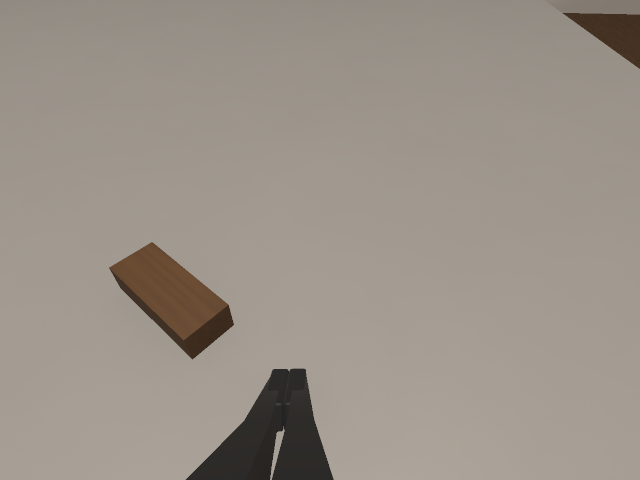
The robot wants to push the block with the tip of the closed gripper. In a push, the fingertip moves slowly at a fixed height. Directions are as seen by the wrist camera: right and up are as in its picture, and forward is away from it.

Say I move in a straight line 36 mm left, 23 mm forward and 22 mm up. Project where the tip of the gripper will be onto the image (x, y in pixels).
(210, 309)

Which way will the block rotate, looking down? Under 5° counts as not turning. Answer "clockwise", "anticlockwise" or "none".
anticlockwise
